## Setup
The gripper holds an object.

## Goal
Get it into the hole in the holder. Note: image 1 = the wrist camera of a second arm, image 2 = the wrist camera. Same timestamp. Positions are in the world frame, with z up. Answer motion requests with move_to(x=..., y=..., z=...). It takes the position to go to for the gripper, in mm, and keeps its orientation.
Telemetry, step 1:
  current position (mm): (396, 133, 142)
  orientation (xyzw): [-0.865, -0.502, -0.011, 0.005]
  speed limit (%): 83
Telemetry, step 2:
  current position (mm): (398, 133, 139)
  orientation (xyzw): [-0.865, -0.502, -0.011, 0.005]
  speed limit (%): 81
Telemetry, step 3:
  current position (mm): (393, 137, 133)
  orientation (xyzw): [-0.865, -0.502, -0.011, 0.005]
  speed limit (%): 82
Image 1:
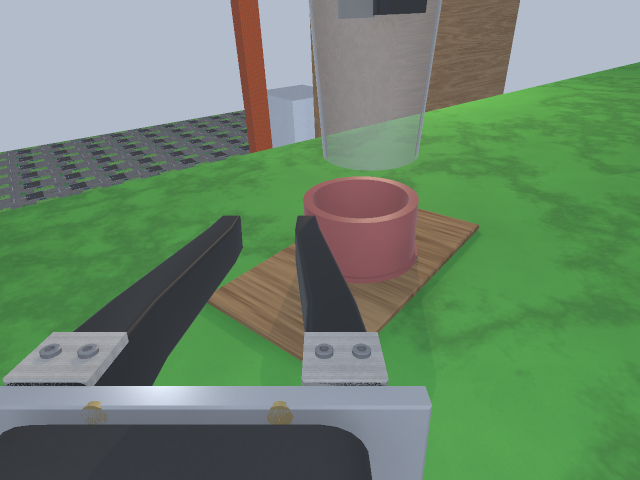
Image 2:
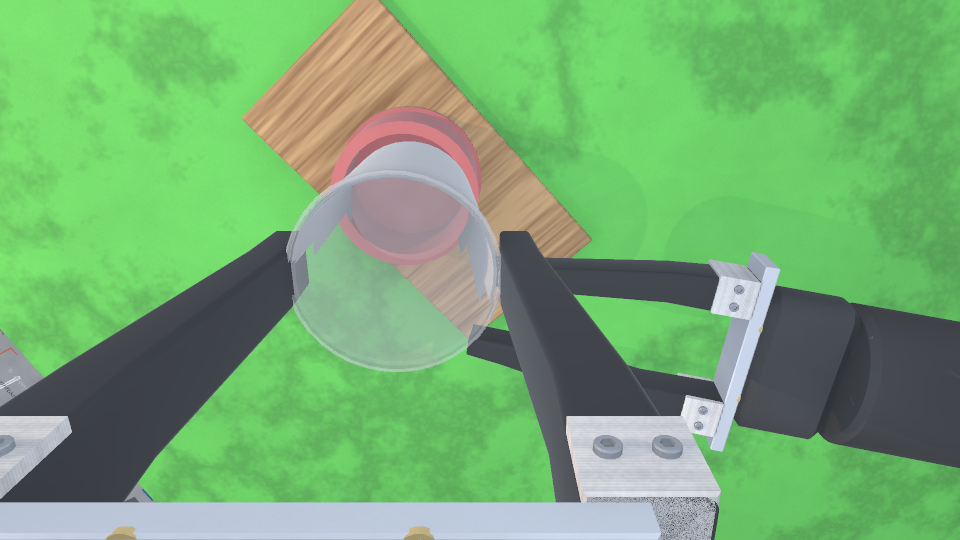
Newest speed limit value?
82%

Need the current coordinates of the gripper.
(393, 137, 133)

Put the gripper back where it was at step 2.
move_to(x=398, y=133, z=139)
